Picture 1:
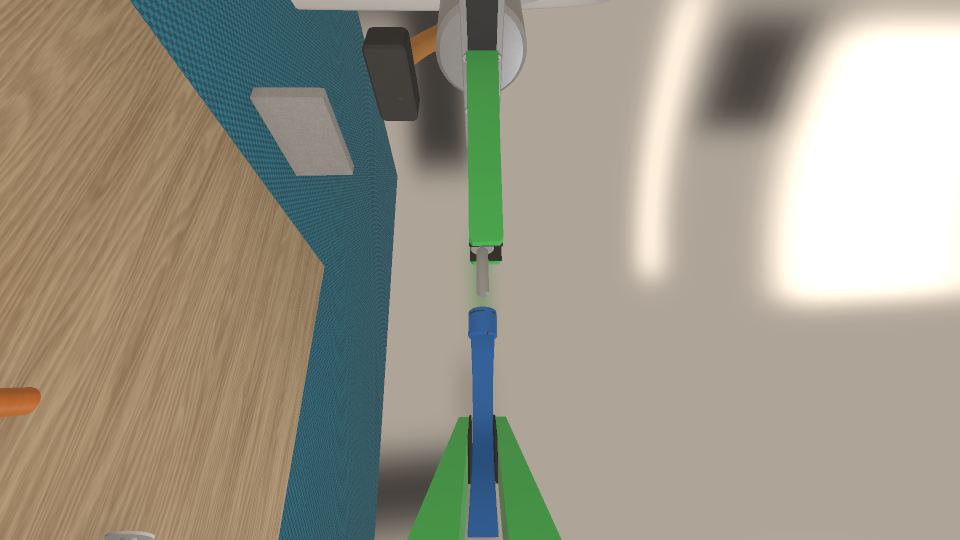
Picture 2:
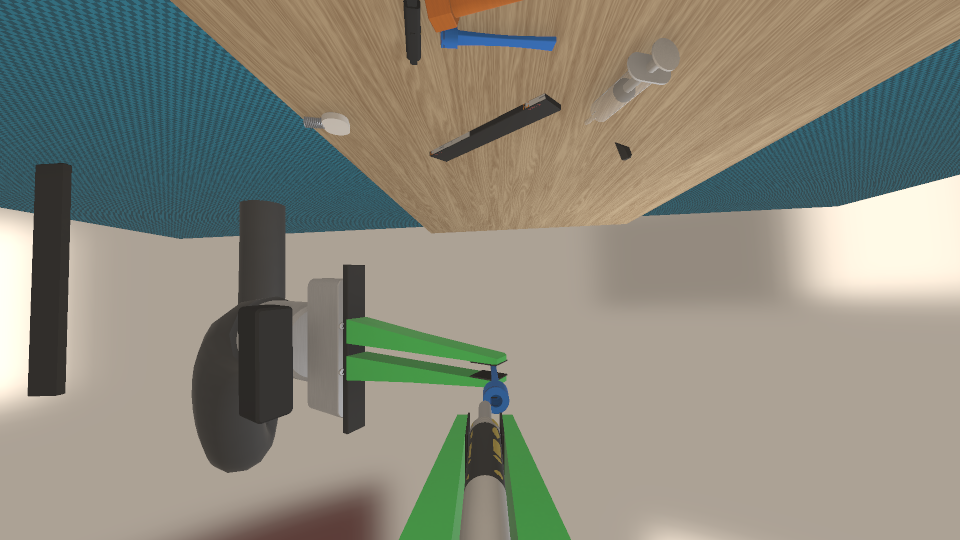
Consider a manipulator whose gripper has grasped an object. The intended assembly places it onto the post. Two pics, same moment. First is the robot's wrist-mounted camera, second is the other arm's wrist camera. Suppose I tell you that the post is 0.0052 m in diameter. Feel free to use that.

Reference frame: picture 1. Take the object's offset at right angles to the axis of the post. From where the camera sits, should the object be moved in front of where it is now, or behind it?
in front
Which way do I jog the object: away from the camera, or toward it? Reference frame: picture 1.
toward
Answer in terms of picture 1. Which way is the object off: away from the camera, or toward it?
away
